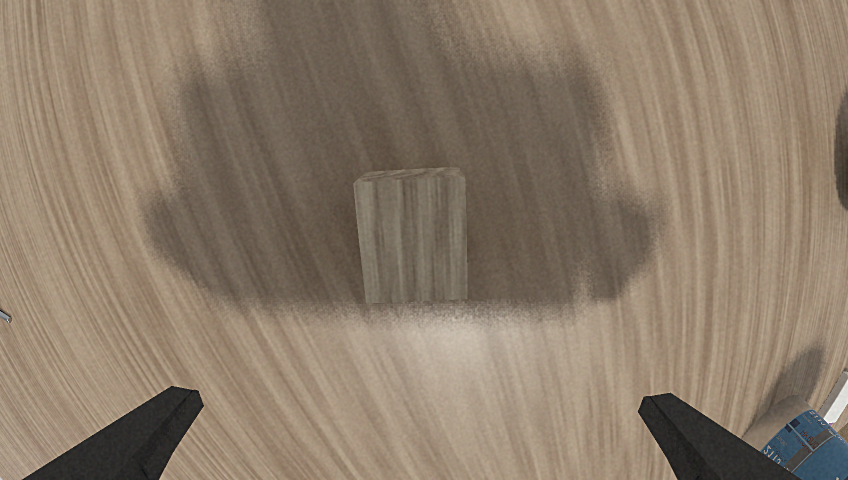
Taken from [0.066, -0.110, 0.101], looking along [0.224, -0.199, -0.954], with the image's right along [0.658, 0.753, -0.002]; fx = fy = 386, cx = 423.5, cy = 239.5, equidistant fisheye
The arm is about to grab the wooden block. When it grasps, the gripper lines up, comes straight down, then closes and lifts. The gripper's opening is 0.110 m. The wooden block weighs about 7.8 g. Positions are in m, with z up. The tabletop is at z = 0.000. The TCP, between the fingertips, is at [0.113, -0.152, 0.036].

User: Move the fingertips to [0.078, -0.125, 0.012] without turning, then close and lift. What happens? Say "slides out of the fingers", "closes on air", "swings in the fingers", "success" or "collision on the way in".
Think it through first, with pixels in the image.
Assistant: Open fingertips: [202, 204] and [621, 209]
Their height above the table: 0.012 m
Way in: clear.
The fingers overlap it by 0.007 m from their tips.
Width at the pads: 0.023 m
Once gripped, the pads press on it head-on.
Weight: about 7.8 g
Center of mass: [414, 232], 0.008 m horizontally from the middle of where it's gripped
The pads can hold that.
Answer: success
